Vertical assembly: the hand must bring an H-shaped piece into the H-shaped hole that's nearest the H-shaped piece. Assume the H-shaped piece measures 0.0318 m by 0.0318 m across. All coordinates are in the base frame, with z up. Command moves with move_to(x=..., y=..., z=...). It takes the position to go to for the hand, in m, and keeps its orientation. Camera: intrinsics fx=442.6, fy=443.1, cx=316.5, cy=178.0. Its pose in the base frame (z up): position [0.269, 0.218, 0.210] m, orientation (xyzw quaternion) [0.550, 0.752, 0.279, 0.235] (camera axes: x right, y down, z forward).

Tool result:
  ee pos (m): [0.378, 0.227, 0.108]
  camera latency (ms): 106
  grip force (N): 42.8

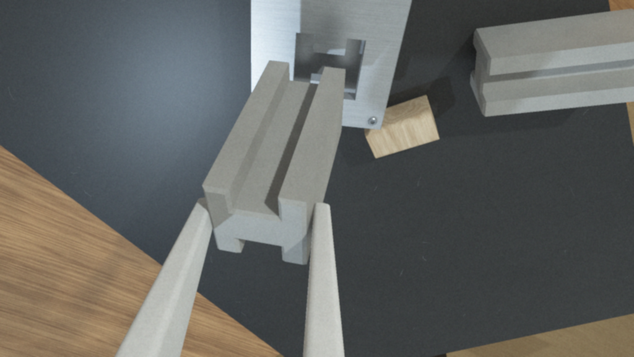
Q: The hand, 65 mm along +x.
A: move_to(x=0.443, y=0.227, z=0.108)
